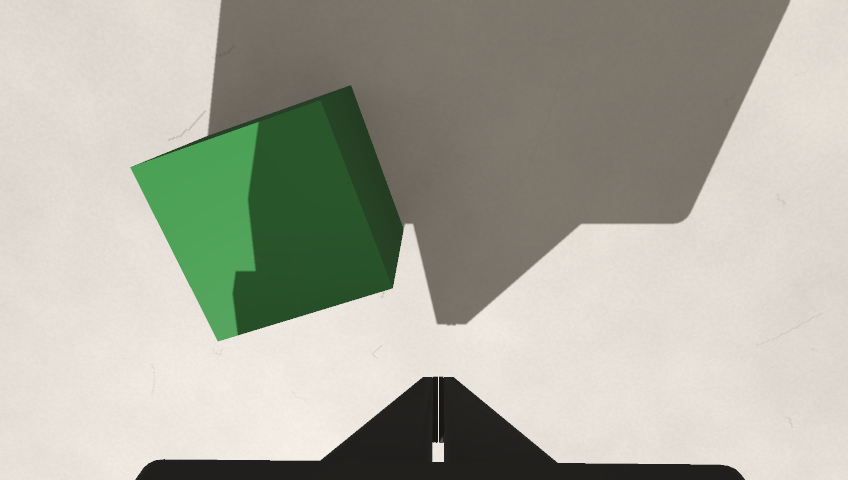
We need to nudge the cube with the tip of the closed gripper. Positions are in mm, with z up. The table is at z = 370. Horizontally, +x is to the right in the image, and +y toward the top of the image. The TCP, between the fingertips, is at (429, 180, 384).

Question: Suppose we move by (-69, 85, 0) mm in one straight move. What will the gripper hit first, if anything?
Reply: The cube
